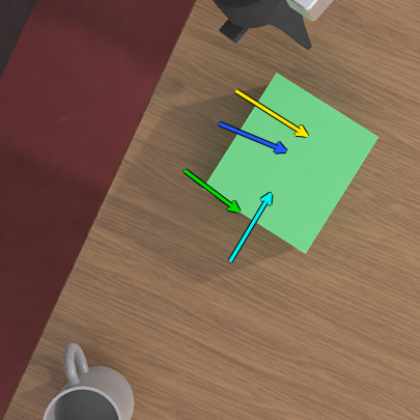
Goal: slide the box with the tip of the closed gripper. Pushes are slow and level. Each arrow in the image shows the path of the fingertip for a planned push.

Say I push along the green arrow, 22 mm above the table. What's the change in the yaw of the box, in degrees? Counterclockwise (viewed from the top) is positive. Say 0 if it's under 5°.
21
